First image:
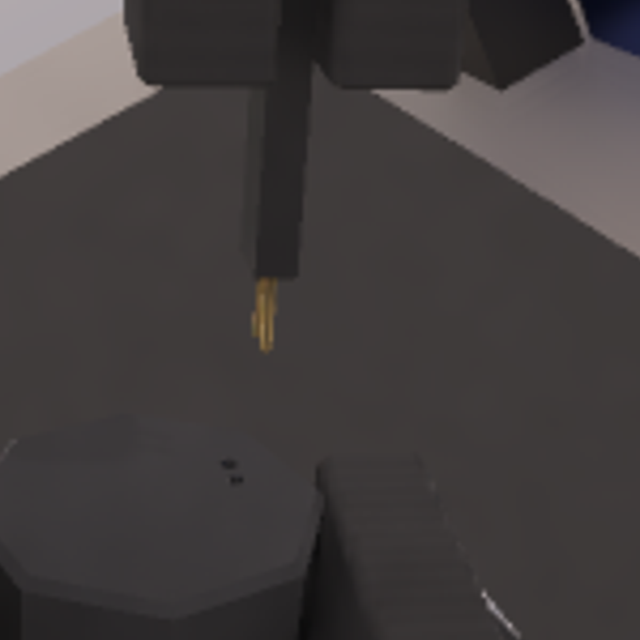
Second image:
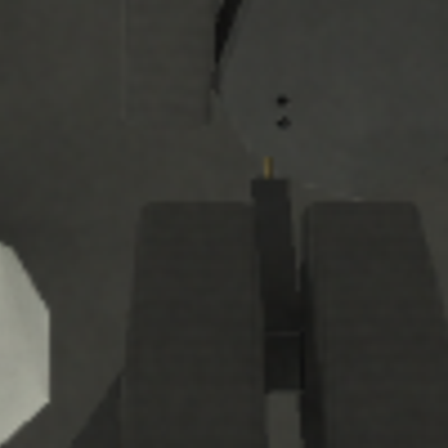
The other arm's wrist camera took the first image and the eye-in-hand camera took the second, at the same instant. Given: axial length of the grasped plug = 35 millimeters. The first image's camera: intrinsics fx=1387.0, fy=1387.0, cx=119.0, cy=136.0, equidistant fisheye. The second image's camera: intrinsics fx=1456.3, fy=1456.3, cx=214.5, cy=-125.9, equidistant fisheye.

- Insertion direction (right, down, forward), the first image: [-0.03, 0.95, 0.31]
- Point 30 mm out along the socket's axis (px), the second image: (296, 250)
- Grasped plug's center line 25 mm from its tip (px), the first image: (281, 51)
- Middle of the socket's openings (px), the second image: (283, 112)
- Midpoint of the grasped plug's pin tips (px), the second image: (268, 171)
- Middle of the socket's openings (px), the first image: (232, 471)
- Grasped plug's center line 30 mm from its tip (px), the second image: (279, 333)
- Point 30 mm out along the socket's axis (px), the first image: (254, 142)
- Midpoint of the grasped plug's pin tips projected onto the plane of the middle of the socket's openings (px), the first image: (252, 464)
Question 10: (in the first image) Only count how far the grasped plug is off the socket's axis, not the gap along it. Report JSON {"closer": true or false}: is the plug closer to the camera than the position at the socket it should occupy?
{"closer": false}
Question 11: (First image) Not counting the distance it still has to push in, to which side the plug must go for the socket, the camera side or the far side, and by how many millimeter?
To the camera side, 1.4 mm.
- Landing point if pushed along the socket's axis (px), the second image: (264, 121)
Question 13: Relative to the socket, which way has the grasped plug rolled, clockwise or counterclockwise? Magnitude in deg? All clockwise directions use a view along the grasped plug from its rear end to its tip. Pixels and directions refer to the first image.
Unclear from this view: probably between 24° clockwise and 11° counterclockwise. A closer look or another angle would help.
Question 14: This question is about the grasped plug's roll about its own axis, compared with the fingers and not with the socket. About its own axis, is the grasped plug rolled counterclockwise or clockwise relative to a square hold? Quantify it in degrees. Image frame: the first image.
Unclear from this view: probably between 4° clockwise and 32° counterclockwise. A closer look or another angle would help.
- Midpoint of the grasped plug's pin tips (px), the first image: (262, 341)
